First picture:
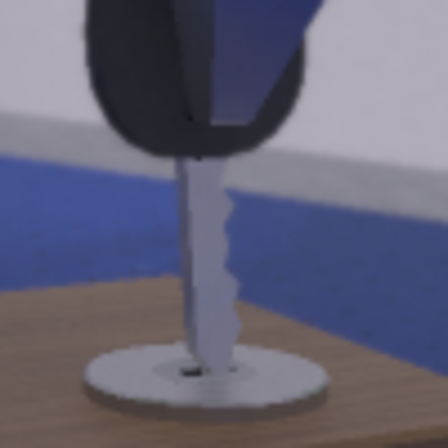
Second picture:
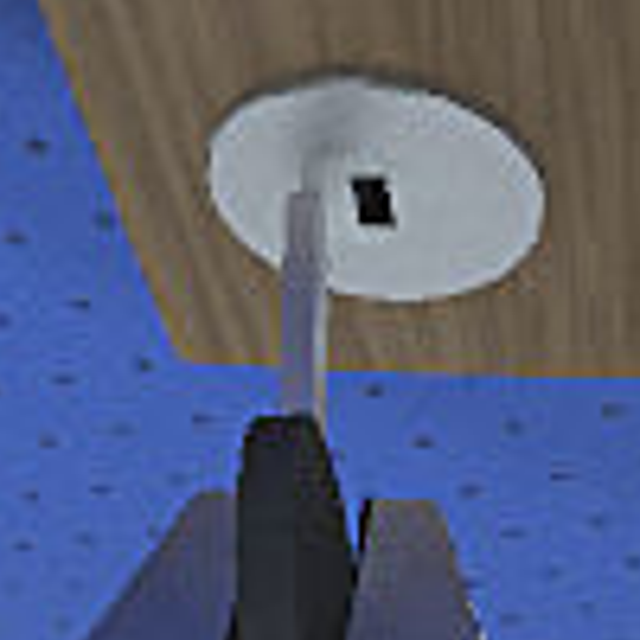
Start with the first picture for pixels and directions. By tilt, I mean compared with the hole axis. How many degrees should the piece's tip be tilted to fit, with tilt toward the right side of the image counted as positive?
-4°
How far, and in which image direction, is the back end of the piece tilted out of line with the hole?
4° to the left
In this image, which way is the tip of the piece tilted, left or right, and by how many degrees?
Right, 4 degrees
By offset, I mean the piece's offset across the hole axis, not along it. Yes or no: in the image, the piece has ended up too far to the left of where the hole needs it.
No
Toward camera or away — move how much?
5.1 mm away from the camera.
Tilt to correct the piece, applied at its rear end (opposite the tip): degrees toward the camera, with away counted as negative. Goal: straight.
7°
